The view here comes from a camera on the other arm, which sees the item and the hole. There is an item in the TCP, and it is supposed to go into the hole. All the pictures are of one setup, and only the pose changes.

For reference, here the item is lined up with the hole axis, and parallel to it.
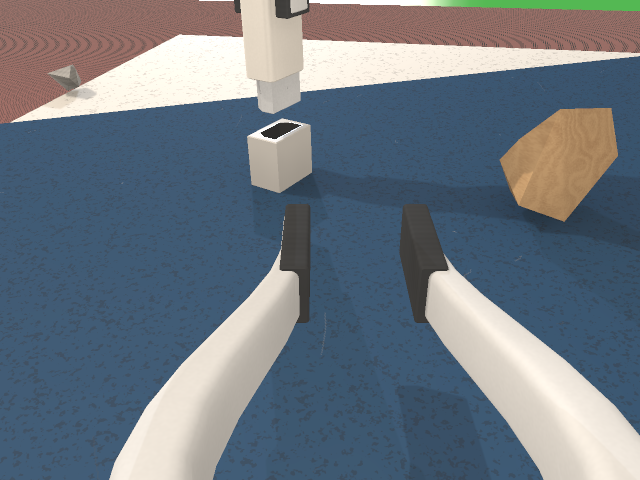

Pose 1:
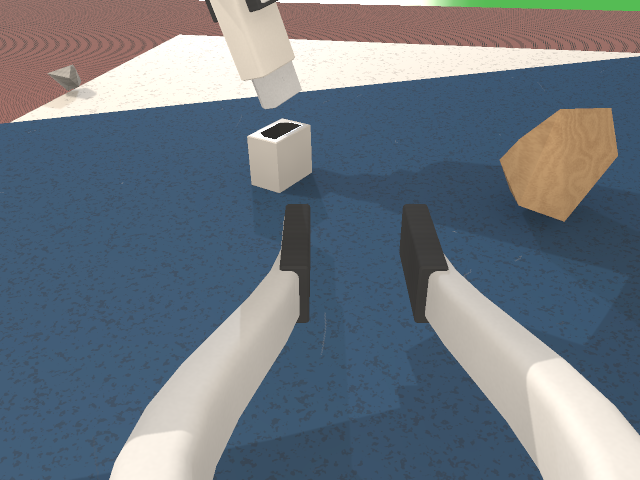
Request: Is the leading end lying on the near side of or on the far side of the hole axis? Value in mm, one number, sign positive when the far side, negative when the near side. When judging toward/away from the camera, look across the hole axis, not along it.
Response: +2.0
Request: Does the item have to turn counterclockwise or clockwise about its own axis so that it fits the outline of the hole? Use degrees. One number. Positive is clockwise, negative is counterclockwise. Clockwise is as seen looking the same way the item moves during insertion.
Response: -2
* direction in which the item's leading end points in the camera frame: [0.32, 0.84, 0.43]

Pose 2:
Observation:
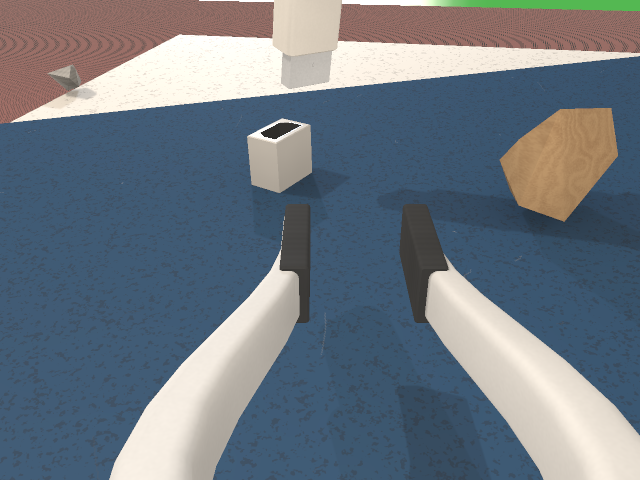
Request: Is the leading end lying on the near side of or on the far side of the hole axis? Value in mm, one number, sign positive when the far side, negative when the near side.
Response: -9.2
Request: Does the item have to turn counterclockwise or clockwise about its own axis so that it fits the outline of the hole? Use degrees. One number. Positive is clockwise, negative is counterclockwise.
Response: -22
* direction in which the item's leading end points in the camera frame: [-0.08, 0.80, 0.59]

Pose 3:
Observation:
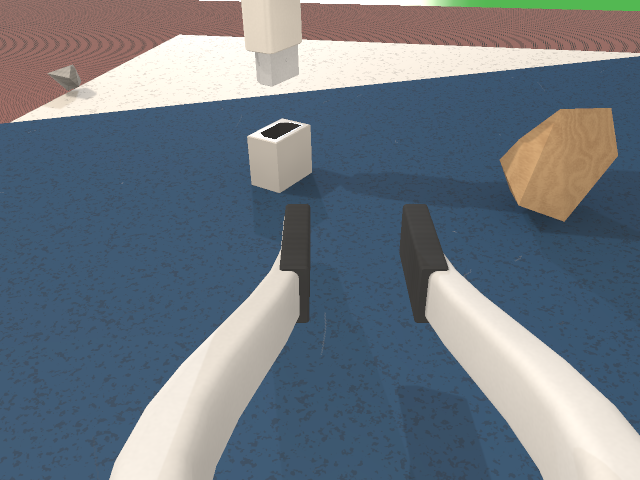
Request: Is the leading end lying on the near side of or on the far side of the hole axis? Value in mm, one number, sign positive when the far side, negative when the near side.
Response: +6.4
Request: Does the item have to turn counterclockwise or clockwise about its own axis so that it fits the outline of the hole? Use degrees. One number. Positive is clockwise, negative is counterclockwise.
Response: +1
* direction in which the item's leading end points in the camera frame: [0.03, 0.85, 0.52]

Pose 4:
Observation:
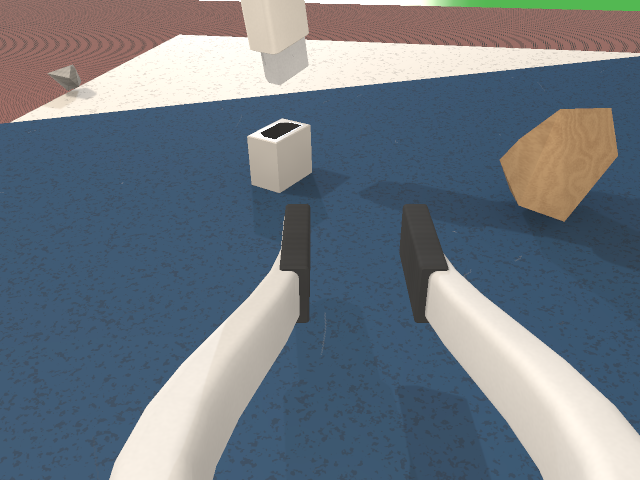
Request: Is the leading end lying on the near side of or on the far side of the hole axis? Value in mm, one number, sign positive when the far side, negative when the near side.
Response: -1.4
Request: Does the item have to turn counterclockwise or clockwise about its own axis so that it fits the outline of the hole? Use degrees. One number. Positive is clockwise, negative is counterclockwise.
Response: -2
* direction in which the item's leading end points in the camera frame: [0.12, 0.76, 0.64]

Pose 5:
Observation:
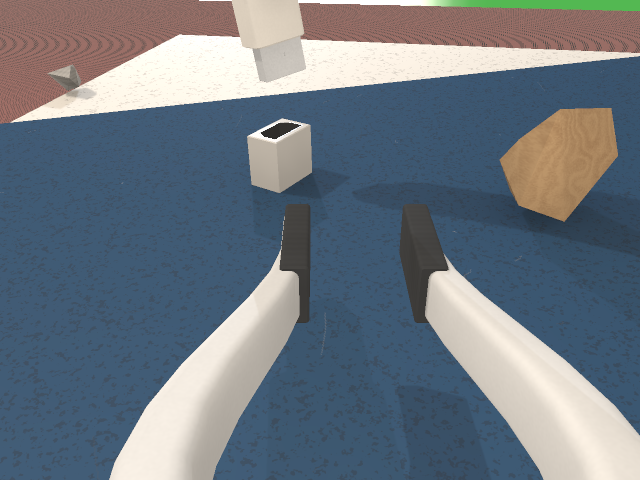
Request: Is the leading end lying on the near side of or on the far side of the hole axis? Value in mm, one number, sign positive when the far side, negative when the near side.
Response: -2.6
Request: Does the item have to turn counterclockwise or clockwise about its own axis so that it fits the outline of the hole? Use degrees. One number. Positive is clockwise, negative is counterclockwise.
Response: -21
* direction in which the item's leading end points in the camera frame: [0.18, 0.86, 0.48]

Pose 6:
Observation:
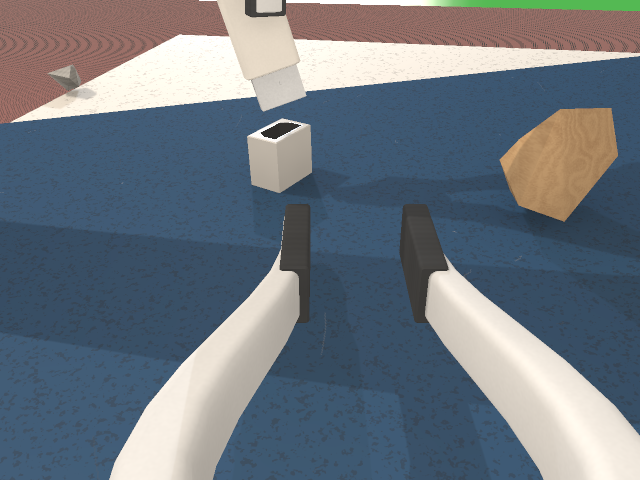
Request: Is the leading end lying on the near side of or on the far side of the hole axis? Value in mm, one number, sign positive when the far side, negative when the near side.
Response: -5.2
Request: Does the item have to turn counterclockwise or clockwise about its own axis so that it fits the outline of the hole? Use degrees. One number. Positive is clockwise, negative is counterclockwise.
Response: -42
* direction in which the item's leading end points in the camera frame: [0.30, 0.88, 0.37]

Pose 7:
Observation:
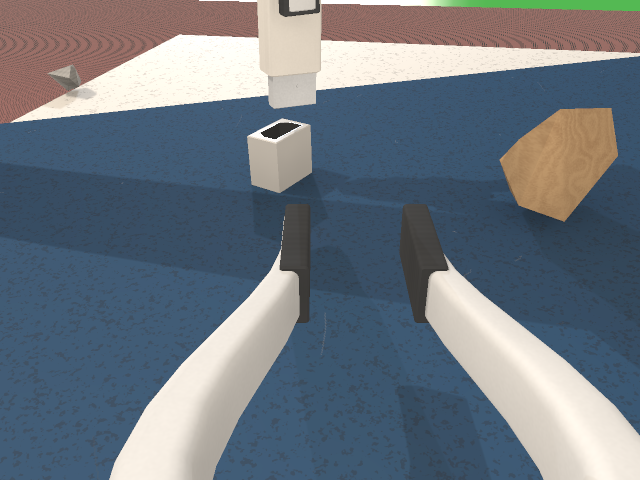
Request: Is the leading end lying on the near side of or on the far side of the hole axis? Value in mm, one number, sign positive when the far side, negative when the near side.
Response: +0.1
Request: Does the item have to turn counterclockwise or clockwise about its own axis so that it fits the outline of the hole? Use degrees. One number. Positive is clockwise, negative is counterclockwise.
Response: -32
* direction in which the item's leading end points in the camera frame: [-0.01, 0.87, 0.49]
